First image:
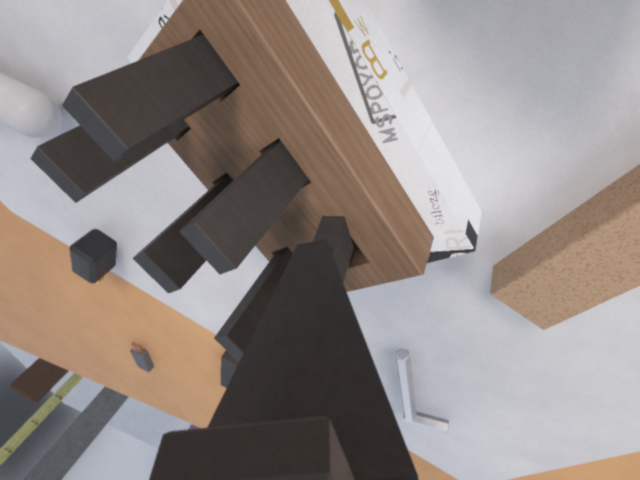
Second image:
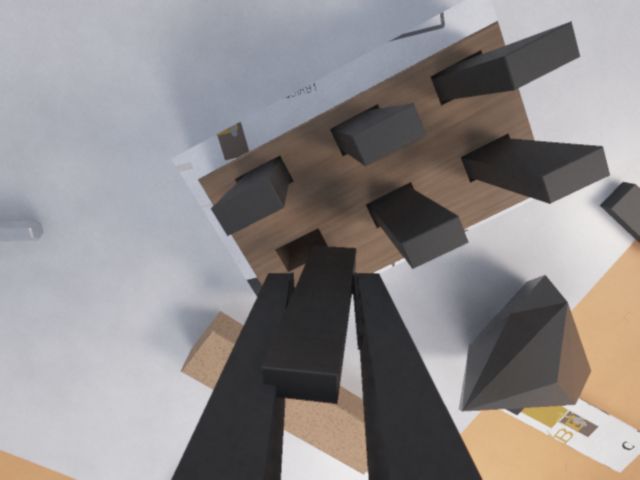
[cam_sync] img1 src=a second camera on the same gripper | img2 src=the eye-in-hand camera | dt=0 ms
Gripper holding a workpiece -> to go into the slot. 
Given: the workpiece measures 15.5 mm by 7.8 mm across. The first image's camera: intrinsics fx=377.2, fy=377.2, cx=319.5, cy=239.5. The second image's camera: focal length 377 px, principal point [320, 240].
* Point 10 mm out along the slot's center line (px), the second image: [303, 259]
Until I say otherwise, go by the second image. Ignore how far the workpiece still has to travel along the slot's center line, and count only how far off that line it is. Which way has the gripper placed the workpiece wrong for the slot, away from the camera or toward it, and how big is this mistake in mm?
Away from the camera, 2 mm.
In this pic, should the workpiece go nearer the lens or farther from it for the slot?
Nearer
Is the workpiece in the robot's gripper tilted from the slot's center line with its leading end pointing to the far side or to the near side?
Near side
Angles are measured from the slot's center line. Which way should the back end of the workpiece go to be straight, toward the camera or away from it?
Toward the camera, by 3°.
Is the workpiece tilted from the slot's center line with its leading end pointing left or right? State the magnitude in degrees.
Right, 12°
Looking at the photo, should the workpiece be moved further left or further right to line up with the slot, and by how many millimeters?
Further left, 11 mm
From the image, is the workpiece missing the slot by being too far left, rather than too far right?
No
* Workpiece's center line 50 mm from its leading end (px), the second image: [311, 341]
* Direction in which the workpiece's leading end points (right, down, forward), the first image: [0.27, -0.76, 0.59]
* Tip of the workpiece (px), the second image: [334, 256]
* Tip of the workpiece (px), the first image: [338, 231]
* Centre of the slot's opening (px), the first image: [345, 248]
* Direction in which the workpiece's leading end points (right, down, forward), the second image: [0.14, -0.37, 0.92]
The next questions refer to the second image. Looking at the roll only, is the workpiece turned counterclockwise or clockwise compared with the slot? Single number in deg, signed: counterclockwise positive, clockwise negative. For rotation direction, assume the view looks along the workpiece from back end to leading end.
-27
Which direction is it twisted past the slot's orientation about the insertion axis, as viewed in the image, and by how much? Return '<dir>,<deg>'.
clockwise,27
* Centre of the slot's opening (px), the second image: [303, 250]
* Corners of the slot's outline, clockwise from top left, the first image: [321, 233], [342, 225], [369, 262], [348, 268]
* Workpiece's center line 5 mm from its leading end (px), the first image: [335, 242]
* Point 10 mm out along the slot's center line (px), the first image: [336, 266]
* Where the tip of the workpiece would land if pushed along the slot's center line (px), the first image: [343, 223]
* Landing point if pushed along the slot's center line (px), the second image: [333, 252]
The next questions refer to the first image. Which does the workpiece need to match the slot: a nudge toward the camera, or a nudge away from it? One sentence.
It needs a nudge away from the camera.
